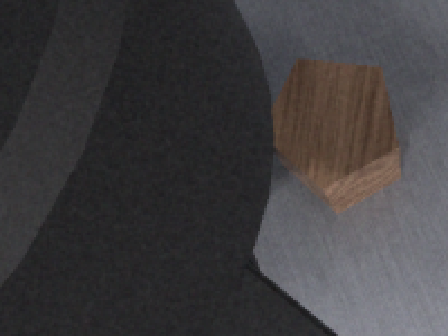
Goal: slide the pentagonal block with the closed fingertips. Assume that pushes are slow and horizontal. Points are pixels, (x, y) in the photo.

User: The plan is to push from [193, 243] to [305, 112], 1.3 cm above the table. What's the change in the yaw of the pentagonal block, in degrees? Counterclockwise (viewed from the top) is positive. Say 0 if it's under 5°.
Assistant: -35
